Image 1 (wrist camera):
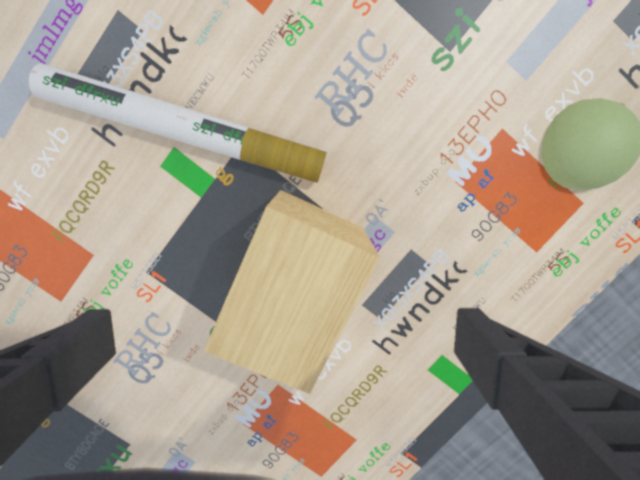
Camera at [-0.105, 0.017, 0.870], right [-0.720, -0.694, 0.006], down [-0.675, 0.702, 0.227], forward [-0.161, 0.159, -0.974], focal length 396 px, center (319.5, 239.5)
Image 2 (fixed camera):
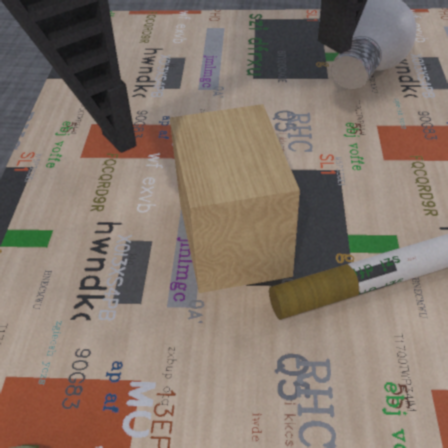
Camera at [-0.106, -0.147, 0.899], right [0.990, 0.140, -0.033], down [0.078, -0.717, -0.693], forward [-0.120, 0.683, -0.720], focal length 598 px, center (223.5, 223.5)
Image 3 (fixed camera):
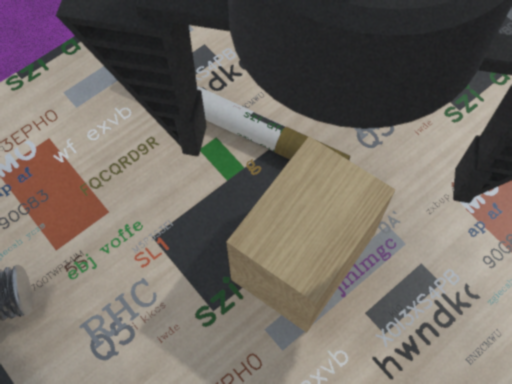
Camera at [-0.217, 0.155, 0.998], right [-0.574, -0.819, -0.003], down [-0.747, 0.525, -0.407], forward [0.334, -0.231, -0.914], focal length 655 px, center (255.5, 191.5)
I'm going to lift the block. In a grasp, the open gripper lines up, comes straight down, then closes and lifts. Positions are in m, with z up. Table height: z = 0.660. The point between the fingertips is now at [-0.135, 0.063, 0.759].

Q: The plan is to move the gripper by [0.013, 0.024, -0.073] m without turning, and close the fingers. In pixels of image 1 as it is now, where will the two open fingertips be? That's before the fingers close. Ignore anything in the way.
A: [137, 280] and [348, 279]

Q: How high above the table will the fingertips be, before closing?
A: 0.026 m

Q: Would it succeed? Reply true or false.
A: false

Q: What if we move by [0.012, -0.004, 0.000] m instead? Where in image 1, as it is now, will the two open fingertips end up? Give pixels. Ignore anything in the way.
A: [90, 297] and [437, 296]

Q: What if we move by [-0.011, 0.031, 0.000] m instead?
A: [82, 418] and [405, 416]

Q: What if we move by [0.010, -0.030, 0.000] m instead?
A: [149, 239] and [508, 238]

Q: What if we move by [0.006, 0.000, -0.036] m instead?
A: [148, 279] and [412, 279]

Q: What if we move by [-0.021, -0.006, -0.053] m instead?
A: [220, 298] and [454, 298]

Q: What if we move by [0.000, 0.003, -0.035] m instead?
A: [154, 296] and [417, 295]

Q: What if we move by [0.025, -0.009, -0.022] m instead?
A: [104, 240] and [404, 239]
